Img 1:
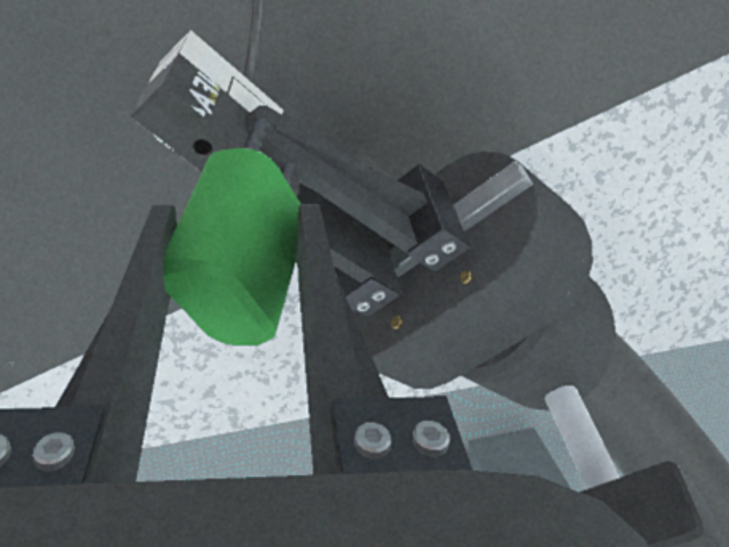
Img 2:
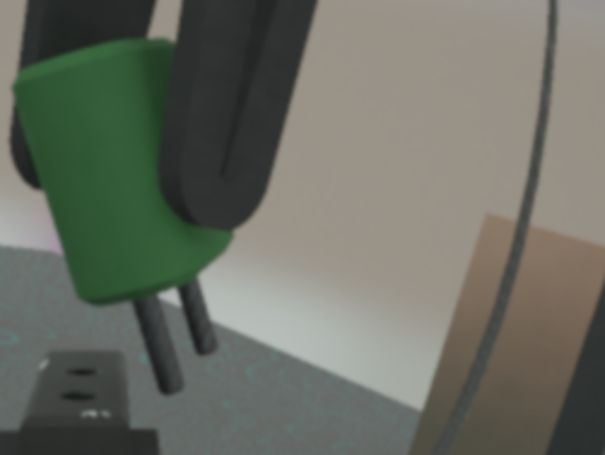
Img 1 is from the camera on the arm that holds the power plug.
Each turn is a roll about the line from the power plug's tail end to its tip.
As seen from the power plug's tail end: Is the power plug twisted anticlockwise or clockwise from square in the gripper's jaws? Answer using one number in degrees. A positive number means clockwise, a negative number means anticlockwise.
-27
